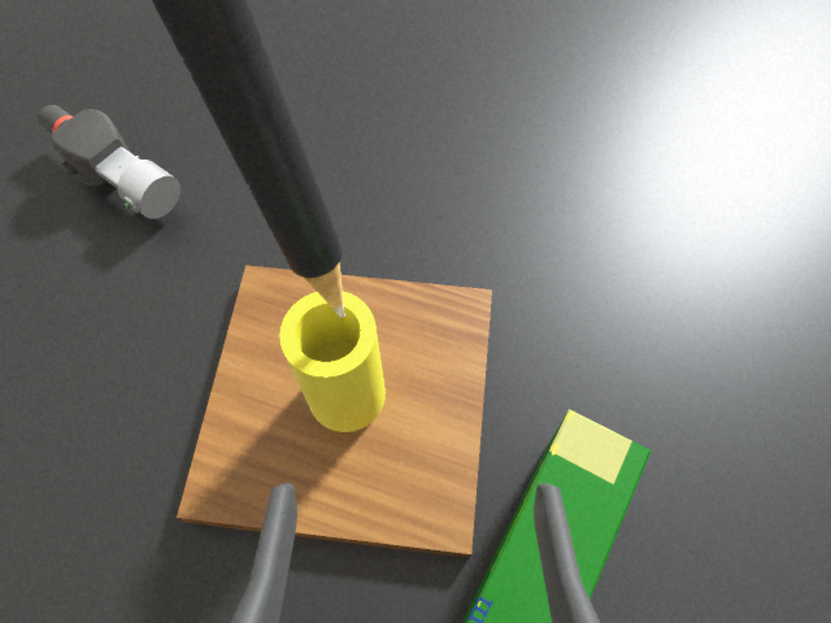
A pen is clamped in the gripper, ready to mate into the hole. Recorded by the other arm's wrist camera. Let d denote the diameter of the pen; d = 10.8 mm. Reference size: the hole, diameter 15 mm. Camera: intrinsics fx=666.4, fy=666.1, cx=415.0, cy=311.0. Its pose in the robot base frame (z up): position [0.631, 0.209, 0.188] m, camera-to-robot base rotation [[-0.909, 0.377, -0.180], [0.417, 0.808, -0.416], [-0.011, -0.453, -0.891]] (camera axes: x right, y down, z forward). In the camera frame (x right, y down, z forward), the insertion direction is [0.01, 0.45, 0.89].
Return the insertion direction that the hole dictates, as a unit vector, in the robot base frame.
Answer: [0.00, 0.00, -1.00]
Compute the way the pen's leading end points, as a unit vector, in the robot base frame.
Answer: [-0.08, 0.11, -0.99]
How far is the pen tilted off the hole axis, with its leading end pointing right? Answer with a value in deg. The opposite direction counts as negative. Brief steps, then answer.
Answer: Leading end at (342, 315)
50 mm back along its center line: (271, 157)
If it were straight, that would be at (307, 173)
The difference has a component of 30.9 px left
At about 6.35 px/mm, that's 30.9 / 6.35 = 4.9 mm
Its top leans asin(4.9 / 50) = 6° that way, so its leading end points right
=> 6
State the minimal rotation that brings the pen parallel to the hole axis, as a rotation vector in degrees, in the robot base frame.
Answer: [-7, -5, 0]
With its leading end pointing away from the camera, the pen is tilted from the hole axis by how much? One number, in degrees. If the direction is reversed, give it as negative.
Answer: -6
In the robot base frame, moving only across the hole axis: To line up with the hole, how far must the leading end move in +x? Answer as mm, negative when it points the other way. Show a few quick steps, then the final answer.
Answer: Move right ≈ -4.0 mm, along [-0.99, 0.14, 0.00]
Move away from the camera ≈ -0.8 mm, along [-0.14, -0.99, 0.00]
x: -4.0 × -0.99 + -0.8 × -0.14 = 4.1 mm
=> 4.1
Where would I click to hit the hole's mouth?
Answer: (328, 332)
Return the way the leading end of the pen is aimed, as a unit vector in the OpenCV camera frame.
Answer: [0.13, 0.51, 0.85]
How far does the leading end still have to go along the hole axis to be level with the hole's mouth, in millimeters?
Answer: 4.5 mm
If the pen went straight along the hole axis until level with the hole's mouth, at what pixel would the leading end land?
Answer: (344, 324)
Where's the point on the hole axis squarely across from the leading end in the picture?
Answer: (325, 323)
